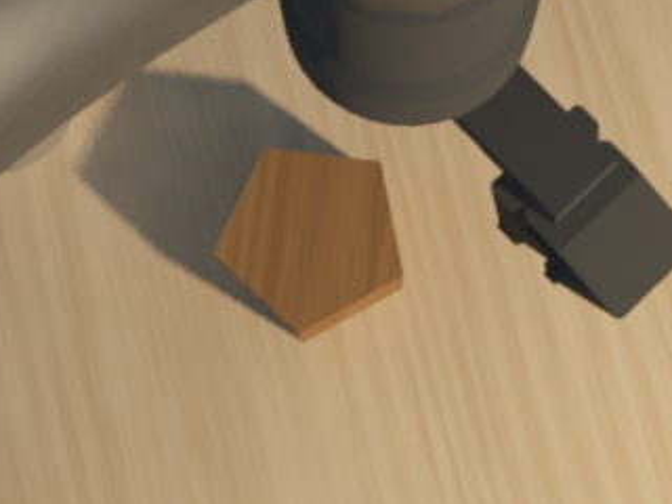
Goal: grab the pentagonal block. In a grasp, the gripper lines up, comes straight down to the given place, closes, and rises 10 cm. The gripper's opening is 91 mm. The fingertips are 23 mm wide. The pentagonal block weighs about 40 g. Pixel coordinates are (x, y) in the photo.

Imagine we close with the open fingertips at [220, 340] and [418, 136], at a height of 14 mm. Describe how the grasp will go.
It's held firmly, and lifts cleanly.
